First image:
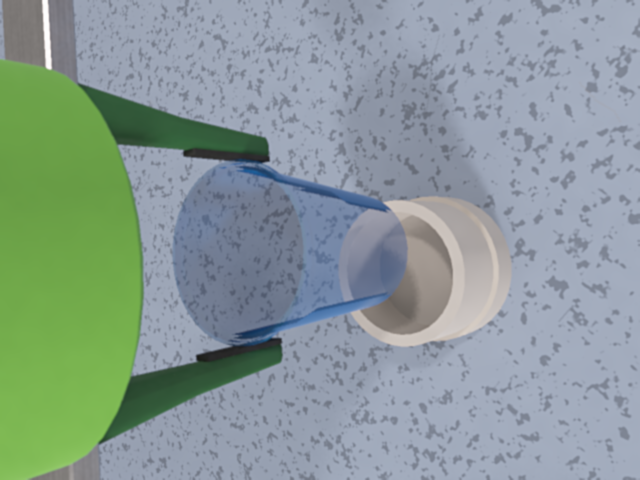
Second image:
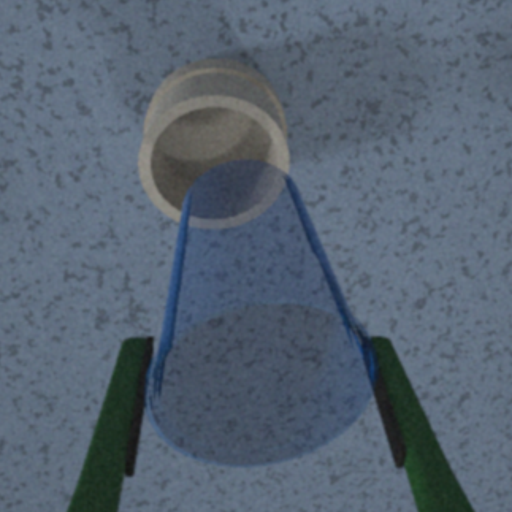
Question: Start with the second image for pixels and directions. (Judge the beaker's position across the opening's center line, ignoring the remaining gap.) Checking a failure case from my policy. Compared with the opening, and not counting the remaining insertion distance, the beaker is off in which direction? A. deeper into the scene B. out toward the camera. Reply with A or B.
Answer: A
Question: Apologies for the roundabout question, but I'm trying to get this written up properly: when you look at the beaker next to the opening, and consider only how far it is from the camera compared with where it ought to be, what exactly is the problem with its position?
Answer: It's too far from the camera
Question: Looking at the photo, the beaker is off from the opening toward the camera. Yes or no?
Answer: No
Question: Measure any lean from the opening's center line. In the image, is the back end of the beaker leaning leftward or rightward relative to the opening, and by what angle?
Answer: Rightward, 2°
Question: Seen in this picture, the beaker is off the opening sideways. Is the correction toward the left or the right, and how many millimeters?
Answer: Toward the left, 9 mm
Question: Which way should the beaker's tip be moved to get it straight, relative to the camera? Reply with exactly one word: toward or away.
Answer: away
